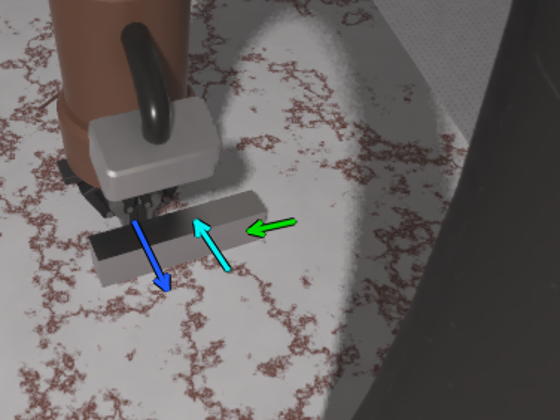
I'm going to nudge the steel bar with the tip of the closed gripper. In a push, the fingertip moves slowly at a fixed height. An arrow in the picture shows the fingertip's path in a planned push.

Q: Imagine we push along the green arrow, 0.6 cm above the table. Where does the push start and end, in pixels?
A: From (293, 221) to (249, 231)

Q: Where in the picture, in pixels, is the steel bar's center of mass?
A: (178, 238)

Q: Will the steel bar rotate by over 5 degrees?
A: No.
